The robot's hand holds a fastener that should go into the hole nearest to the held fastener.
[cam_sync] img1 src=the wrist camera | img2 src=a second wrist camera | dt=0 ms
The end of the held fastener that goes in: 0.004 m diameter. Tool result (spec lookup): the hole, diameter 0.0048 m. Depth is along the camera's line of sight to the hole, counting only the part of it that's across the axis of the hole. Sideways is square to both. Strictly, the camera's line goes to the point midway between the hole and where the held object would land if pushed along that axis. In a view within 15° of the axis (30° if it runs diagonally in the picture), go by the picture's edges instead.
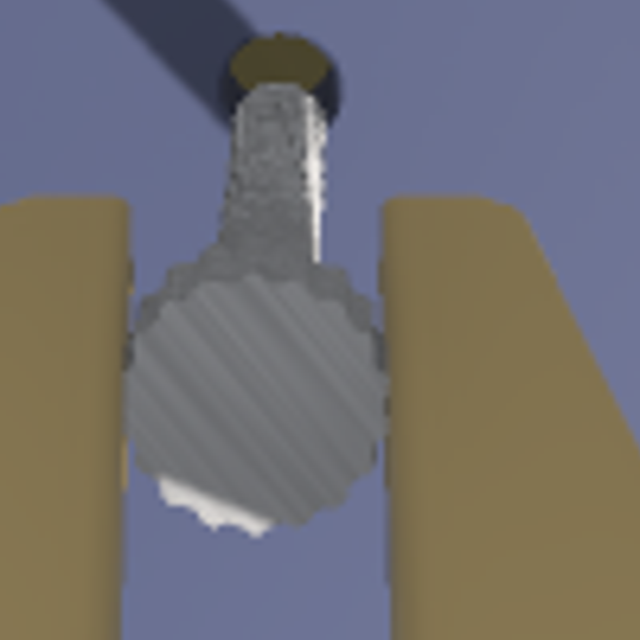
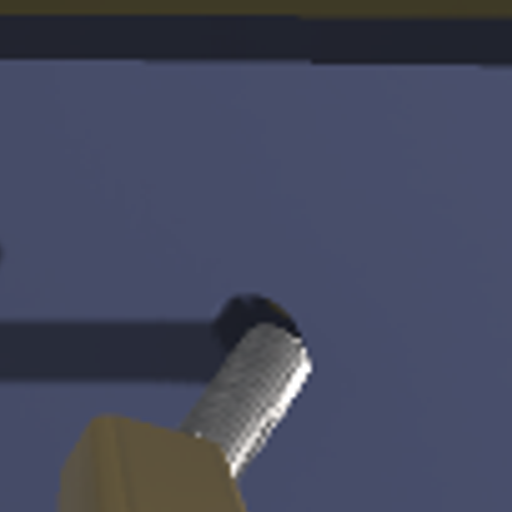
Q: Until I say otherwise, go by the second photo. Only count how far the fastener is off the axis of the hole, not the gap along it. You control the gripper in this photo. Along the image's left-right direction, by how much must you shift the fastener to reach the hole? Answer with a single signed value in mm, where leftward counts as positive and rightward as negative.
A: +1.4 mm

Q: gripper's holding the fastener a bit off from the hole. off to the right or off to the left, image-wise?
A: to the right
